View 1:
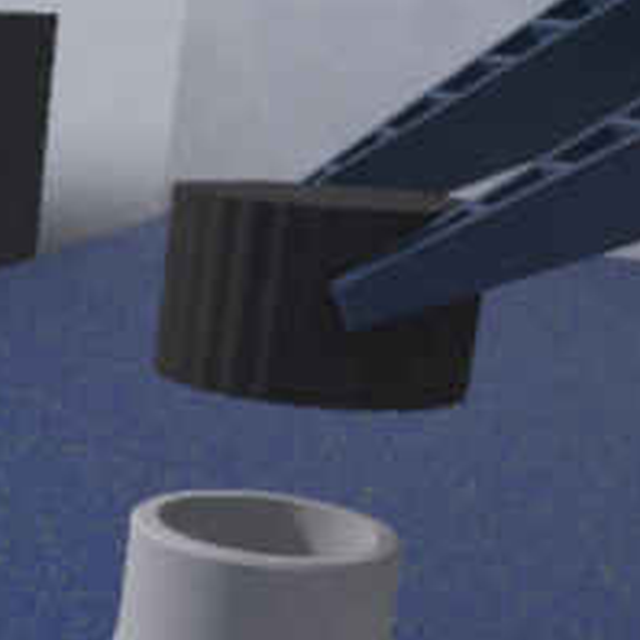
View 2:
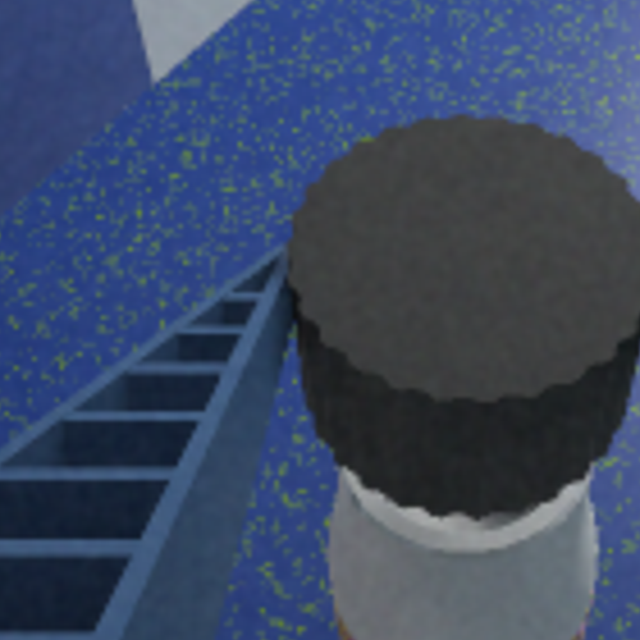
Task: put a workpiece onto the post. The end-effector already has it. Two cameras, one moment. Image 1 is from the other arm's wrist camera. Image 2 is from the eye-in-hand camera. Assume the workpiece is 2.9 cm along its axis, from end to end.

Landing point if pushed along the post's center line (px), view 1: [286, 525]
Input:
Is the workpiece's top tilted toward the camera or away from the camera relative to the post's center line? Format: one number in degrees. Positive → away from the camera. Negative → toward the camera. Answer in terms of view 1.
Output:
1
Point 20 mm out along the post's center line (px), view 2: [465, 362]
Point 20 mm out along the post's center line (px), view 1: [283, 403]
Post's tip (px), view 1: [266, 524]
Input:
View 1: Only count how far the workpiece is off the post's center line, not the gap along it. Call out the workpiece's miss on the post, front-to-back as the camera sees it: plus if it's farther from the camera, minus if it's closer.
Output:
+1.2 mm
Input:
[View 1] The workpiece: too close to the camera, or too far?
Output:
Too far
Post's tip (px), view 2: [464, 431]
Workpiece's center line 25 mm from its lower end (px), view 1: [328, 219]
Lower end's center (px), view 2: [465, 367]
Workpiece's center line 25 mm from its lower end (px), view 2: [471, 260]
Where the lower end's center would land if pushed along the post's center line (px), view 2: [464, 449]
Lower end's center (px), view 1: [307, 380]
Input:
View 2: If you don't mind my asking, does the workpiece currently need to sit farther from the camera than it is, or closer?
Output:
farther
